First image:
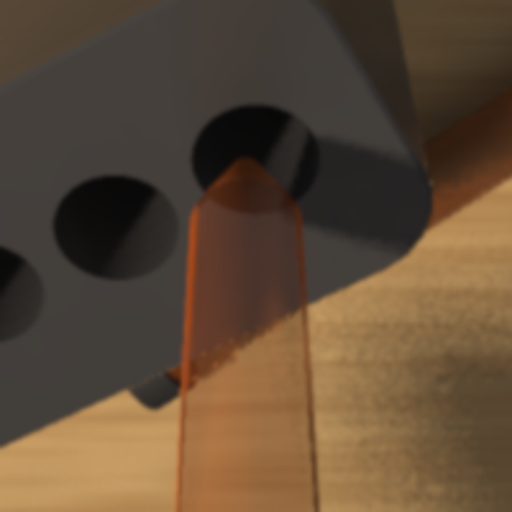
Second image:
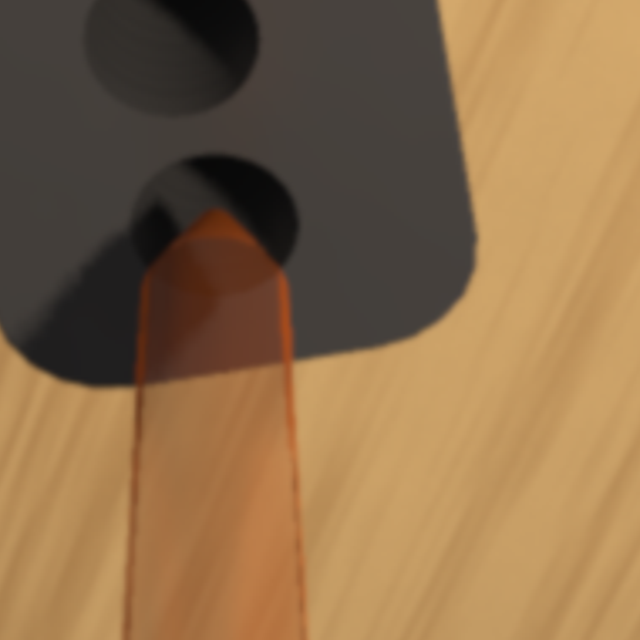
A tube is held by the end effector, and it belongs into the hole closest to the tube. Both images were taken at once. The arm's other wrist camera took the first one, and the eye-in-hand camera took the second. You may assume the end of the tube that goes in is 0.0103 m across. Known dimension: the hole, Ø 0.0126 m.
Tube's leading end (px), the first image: [246, 169]
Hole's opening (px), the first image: [255, 160]
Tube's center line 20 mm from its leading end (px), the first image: [246, 303]
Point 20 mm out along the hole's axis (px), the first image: [257, 292]
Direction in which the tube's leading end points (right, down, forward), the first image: [-0.01, -0.40, 0.92]
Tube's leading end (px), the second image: [214, 223]
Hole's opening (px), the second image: [214, 226]
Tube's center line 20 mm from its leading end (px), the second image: [214, 400]
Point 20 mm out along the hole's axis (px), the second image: [214, 401]
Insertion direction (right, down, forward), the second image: [-0.01, -0.40, 0.92]
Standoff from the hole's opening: 1.1 mm
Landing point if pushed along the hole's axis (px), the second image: [214, 215]
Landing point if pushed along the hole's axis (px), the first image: [246, 162]
